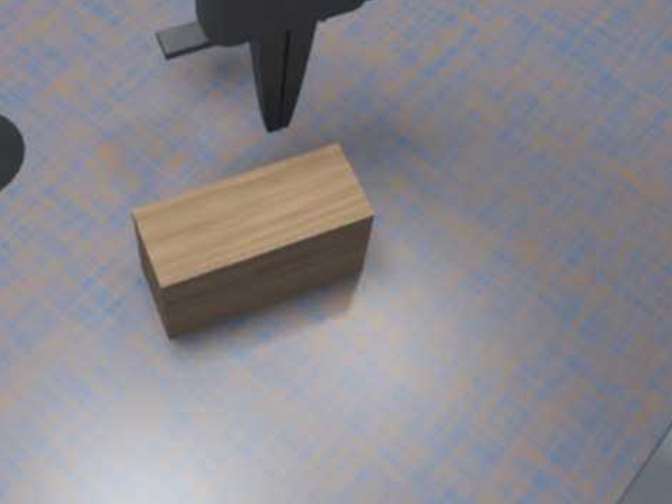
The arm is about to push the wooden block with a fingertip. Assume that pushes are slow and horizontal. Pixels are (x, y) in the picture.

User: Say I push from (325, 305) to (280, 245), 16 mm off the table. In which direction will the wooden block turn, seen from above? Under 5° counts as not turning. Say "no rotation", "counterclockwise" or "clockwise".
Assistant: counterclockwise
